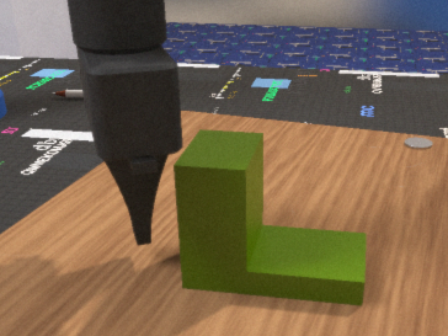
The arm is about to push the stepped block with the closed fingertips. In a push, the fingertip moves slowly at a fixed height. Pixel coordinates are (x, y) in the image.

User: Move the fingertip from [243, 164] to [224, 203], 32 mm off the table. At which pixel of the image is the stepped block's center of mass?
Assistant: [245, 223]

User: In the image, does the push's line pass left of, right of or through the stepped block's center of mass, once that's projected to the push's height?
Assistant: Left of it

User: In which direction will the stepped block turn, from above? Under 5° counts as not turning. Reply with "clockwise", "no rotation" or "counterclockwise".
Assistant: counterclockwise
